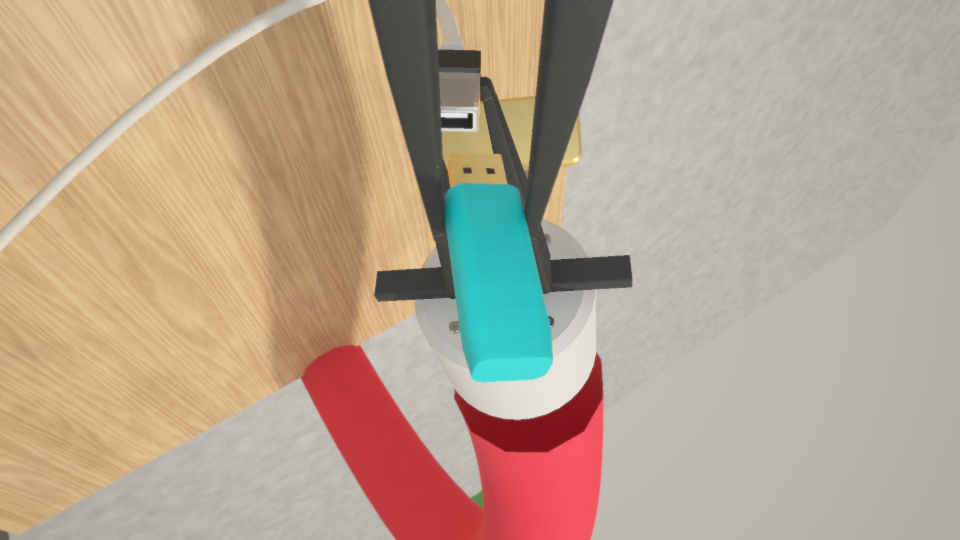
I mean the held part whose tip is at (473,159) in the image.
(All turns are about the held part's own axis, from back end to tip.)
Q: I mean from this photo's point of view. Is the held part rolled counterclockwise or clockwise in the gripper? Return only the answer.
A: Clockwise
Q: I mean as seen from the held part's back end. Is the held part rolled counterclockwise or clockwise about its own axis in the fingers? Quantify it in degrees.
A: Clockwise, 10°
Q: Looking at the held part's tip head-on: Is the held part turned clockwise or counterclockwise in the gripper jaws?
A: Counterclockwise
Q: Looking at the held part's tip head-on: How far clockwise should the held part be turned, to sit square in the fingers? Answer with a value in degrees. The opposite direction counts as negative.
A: 10
